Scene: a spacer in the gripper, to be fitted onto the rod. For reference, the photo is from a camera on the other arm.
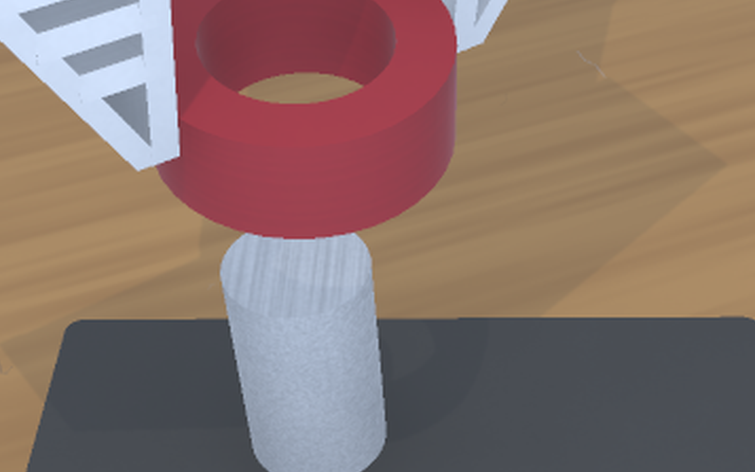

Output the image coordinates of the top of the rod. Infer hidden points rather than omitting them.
(296, 266)

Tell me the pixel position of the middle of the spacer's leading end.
(305, 133)

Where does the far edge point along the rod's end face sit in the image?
(290, 218)

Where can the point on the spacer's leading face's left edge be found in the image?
(150, 145)

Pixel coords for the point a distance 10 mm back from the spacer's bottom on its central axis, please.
(299, 63)

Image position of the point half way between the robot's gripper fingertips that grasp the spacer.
(291, 76)

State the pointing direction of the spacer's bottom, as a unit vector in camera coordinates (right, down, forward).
[-0.08, 0.62, 0.78]

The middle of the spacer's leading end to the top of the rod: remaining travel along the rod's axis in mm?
29 mm

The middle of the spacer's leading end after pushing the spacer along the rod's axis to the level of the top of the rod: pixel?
(327, 318)

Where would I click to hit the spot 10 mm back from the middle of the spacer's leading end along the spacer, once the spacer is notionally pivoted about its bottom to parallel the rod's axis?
(295, 58)

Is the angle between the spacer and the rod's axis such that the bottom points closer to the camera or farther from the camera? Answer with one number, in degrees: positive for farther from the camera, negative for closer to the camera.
5

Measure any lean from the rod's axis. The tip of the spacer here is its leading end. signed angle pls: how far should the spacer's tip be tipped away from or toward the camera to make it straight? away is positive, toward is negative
-5°

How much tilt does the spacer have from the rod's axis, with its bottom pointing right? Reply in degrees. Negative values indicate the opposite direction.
-1

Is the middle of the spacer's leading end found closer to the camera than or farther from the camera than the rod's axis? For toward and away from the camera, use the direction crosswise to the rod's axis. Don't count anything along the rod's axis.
closer

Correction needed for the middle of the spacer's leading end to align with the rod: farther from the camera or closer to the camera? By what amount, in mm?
11 mm farther
